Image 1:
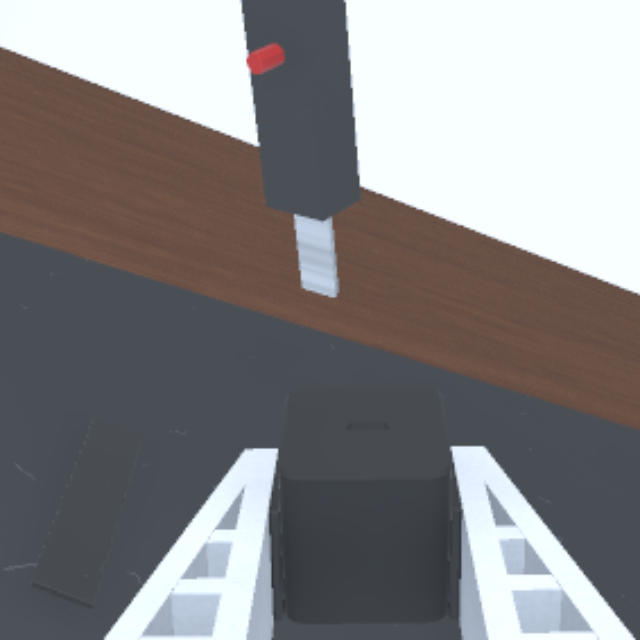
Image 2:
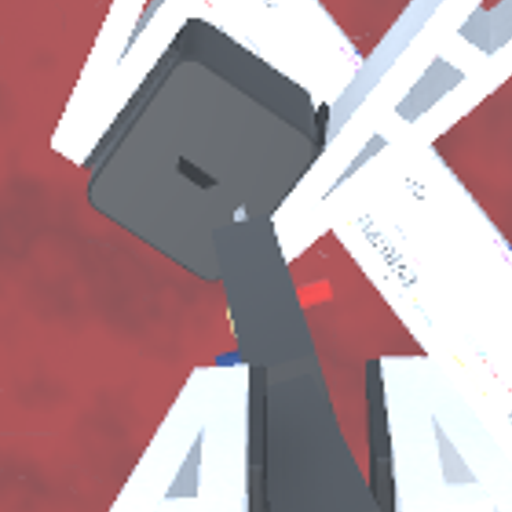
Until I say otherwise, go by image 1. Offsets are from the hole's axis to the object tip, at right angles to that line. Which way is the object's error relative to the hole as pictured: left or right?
Left
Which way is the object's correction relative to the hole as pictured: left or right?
Right
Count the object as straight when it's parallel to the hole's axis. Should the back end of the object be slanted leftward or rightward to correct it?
It should be slanted rightward.
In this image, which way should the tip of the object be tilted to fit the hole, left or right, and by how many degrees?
Left, 3.6 degrees
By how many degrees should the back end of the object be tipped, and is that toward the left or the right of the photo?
3.6°, toward the right.
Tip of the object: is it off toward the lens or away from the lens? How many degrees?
Away from the lens, 4.2°
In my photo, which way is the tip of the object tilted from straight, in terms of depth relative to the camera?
Away from the camera
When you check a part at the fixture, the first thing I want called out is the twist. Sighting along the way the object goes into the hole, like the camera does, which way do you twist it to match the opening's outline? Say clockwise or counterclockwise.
counterclockwise
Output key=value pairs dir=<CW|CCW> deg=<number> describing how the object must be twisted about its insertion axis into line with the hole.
dir=CCW deg=38.5
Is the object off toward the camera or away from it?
toward
